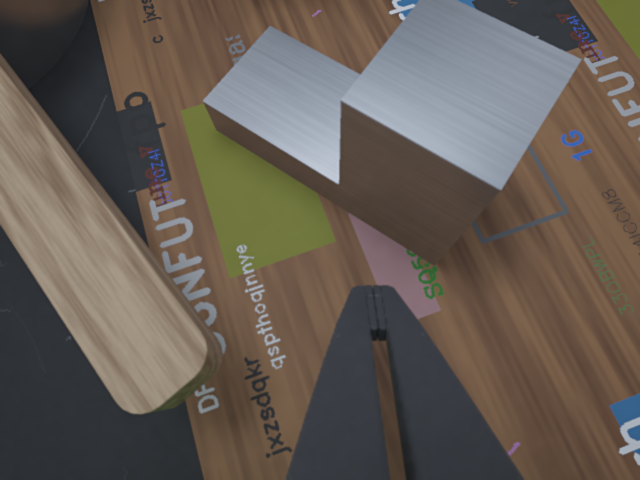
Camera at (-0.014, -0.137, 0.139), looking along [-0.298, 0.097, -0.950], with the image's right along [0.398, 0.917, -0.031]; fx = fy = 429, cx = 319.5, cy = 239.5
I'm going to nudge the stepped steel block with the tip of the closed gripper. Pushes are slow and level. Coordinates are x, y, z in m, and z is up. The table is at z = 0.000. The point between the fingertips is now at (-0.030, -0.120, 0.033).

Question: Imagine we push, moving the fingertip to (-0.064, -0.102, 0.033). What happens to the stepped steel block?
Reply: It slides along with almost no turn.

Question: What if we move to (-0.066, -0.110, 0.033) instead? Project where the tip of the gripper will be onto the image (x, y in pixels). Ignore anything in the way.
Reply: (347, 159)

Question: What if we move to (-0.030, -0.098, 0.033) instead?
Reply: (447, 257)

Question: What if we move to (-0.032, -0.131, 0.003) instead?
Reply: (329, 316)

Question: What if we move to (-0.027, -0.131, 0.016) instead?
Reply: (334, 326)
